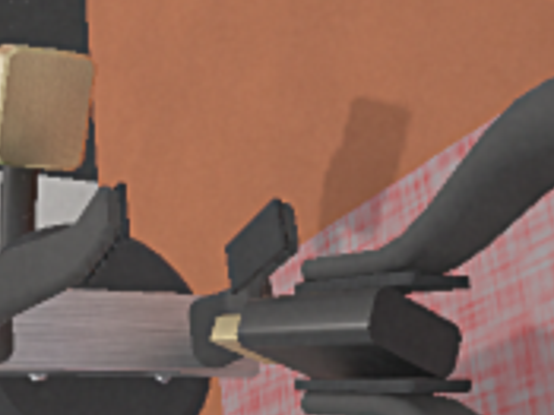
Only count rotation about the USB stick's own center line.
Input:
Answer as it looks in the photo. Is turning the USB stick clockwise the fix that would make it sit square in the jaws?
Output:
no
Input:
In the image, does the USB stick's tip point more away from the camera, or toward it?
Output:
away
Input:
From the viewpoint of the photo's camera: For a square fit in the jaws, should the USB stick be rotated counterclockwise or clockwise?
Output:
counterclockwise
